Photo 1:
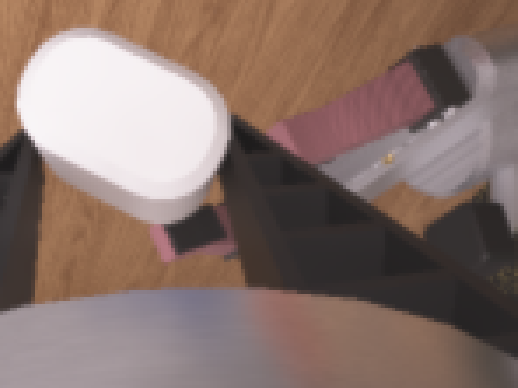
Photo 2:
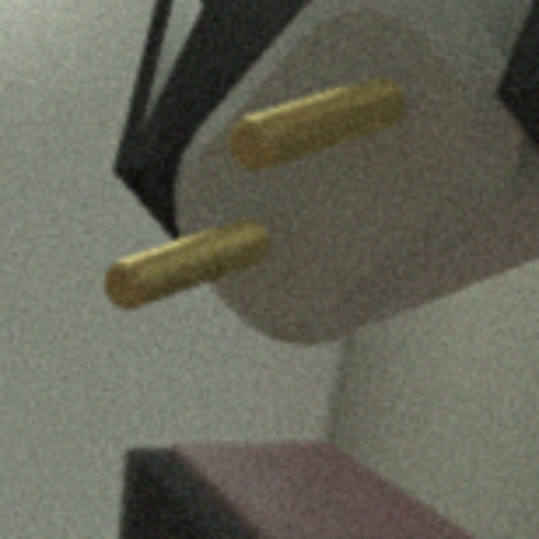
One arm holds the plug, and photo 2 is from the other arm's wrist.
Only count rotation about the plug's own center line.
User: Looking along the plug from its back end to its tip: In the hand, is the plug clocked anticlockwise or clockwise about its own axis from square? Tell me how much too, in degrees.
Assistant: 31.4 degrees clockwise
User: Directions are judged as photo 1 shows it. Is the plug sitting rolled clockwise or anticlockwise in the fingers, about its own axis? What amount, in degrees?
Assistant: 31.4 degrees clockwise
